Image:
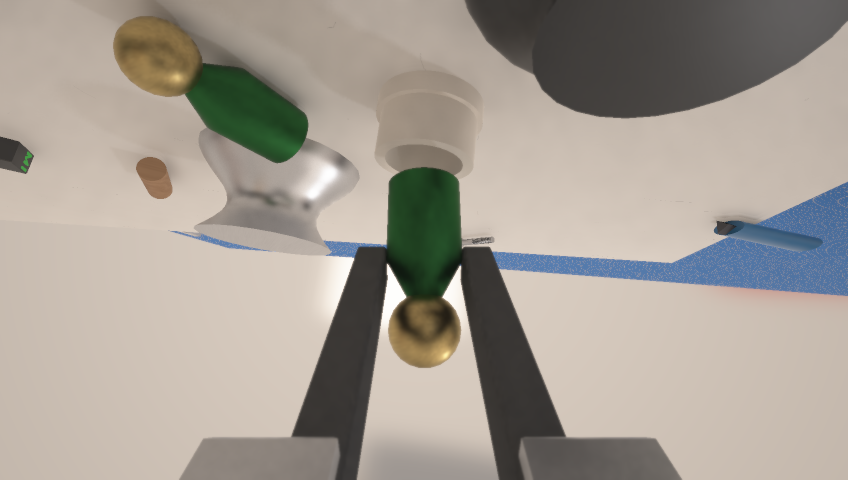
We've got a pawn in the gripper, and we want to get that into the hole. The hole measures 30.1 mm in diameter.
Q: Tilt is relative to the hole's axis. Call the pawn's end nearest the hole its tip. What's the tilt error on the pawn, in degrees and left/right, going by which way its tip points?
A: 7° left
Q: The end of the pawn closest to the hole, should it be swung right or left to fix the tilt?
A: It should be swung right.
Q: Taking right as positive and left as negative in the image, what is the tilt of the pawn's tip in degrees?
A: -7°
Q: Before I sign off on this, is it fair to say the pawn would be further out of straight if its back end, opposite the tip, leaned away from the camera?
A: No
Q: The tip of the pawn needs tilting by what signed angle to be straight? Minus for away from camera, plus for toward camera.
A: +7°
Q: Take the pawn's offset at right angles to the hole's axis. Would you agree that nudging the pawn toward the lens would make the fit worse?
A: Yes
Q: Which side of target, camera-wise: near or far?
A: Near.
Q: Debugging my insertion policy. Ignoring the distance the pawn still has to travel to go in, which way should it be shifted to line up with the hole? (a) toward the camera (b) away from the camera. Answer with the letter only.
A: b
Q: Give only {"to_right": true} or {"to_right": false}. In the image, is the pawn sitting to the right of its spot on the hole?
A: {"to_right": true}
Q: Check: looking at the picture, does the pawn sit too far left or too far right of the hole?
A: Too far right
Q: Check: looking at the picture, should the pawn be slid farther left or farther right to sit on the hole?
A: Farther left
